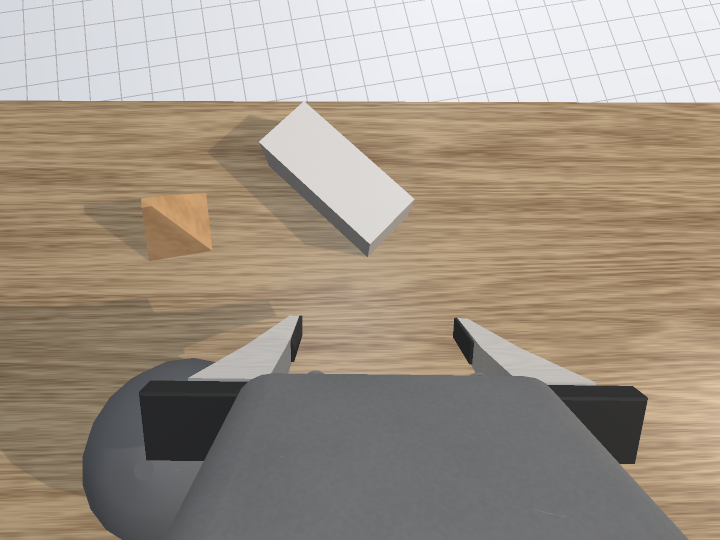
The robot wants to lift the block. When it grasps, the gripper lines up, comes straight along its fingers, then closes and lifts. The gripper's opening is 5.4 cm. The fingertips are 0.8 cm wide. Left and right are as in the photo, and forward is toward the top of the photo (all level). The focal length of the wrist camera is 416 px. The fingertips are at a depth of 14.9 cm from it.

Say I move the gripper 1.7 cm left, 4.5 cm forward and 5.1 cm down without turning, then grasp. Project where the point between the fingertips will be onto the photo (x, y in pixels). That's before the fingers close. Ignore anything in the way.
[337, 242]

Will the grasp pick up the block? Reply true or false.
false

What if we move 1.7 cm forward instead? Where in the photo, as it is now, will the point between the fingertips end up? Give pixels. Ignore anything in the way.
[377, 278]

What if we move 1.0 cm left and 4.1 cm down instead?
[349, 332]
